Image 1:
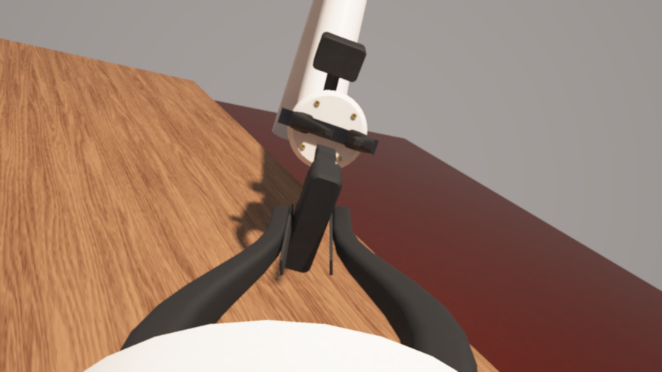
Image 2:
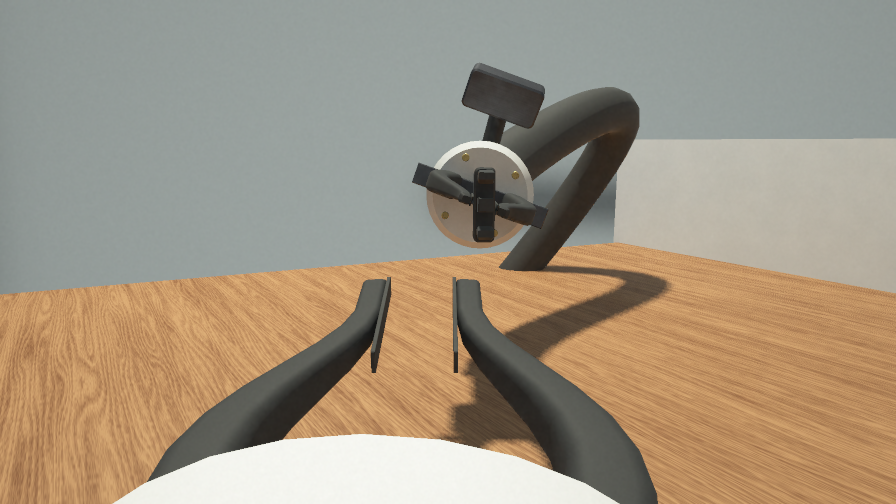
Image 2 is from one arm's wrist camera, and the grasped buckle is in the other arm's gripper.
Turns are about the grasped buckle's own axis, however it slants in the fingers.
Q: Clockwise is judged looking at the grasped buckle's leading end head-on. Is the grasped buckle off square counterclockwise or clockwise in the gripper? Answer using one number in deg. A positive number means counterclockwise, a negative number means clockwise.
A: 19

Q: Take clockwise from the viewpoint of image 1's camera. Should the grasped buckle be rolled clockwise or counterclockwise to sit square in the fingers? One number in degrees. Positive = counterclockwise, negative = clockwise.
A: 19
